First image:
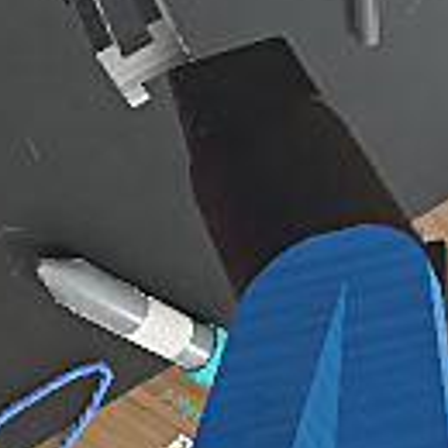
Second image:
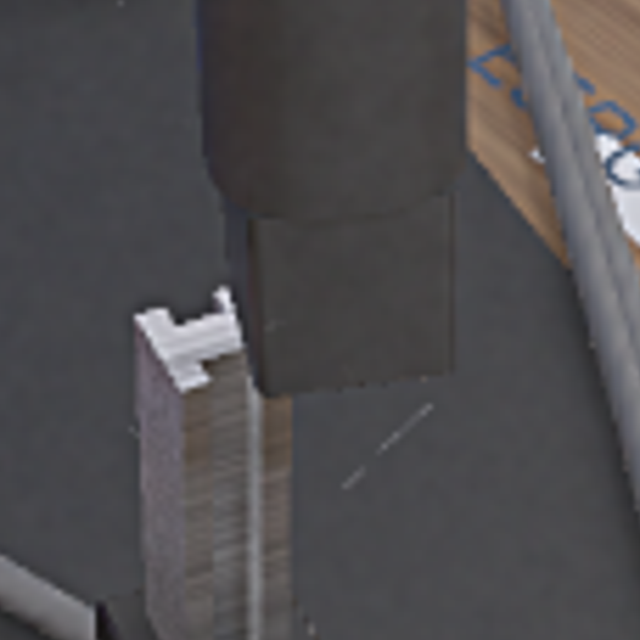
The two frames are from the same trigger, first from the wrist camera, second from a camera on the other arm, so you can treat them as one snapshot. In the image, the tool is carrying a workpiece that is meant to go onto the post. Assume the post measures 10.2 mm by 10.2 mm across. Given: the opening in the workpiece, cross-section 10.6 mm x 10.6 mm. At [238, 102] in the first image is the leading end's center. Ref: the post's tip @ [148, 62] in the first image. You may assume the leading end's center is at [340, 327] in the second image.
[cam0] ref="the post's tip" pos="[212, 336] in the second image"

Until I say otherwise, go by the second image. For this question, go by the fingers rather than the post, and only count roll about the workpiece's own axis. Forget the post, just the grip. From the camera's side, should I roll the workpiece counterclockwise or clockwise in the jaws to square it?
counterclockwise
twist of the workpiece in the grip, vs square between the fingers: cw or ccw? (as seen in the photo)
cw
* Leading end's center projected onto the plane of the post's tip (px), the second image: [338, 377]
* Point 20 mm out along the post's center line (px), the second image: [209, 158]
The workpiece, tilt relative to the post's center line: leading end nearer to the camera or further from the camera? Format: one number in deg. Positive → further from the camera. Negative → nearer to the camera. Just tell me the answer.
-5
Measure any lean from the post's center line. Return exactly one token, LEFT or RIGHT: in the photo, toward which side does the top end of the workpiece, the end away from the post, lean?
LEFT
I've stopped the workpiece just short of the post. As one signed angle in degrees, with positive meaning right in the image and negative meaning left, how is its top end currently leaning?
-2°
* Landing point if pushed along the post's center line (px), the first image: [226, 81]
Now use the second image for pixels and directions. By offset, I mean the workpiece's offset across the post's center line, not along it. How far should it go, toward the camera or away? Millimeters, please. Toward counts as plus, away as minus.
-5.0 mm
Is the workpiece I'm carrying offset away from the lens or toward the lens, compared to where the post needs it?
It's offset toward the lens.
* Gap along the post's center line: 5.8 mm
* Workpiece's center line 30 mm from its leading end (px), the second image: [330, 22]
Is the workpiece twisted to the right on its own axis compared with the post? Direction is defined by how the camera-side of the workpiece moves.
No
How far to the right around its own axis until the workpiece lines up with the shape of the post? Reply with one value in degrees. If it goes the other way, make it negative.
+15
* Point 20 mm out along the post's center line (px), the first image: [185, 143]
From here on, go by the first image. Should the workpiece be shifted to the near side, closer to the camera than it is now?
Yes
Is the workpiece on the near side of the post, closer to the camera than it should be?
No
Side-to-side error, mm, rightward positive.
8.5 mm
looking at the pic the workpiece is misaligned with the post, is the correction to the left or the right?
to the left
